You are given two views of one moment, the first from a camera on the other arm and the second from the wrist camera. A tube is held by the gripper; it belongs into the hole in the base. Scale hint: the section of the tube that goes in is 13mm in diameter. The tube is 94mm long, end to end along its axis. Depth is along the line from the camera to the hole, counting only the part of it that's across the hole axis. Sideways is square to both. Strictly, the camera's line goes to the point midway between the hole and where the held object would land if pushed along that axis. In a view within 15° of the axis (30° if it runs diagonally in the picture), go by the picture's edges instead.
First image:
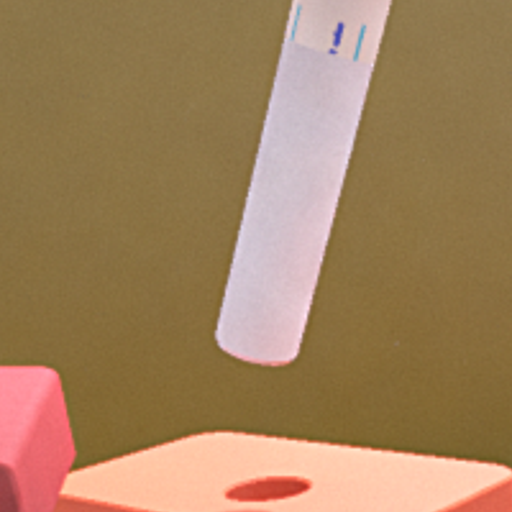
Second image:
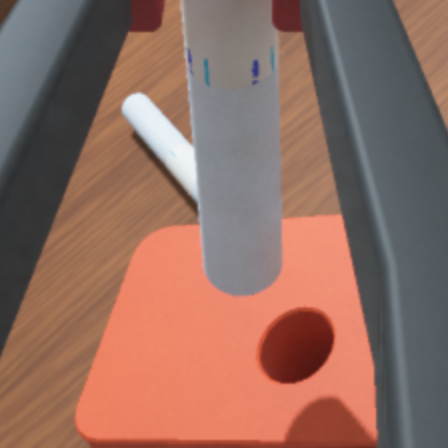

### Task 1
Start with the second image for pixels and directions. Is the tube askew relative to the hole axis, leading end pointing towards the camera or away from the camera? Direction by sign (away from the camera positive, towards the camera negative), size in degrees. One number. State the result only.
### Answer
+12
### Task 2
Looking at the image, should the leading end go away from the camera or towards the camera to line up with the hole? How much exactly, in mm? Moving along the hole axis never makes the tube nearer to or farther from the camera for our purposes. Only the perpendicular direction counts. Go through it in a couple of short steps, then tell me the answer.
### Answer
The second image: leading end at [243, 266], hole at [295, 344]
The first image: leading end at [255, 349], hole at [267, 488]
Let g be the gap along the axis, d the offset away from the second image's camera, and s the offset to the right in the second image
s ≈ 0.2 mm
In the second image it looks 14.9 mm out along the axis: 0.64 g + 0.76 d = 14.9
In the first image it looks 21.9 mm out along the axis: 0.96 g + 0.26 d - 0.01 s = 21.9
Solving: g = 22.7 mm, d = 0.5 mm
=> 0.5 mm towards
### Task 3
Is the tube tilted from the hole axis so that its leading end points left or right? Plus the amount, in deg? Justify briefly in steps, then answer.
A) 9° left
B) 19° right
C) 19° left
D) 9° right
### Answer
Leading end at [243, 266]
50 mm back along its center line: [231, 38]
If it were straight, that would be at [100, 56]
The difference has a component of 116.6 px right
At about 7.23 px/mm, that's 116.6 / 7.23 = 16.1 mm
Its top leans asin(16.1 / 50) = 19° that way, so its leading end points left
=> C
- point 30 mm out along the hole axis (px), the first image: [249, 303]
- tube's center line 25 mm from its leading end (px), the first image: [293, 196]
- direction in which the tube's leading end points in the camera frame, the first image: [-0.28, 0.88, 0.37]
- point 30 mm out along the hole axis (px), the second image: [224, 241]
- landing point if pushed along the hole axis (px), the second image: [295, 342]
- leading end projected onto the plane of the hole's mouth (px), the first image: [268, 487]
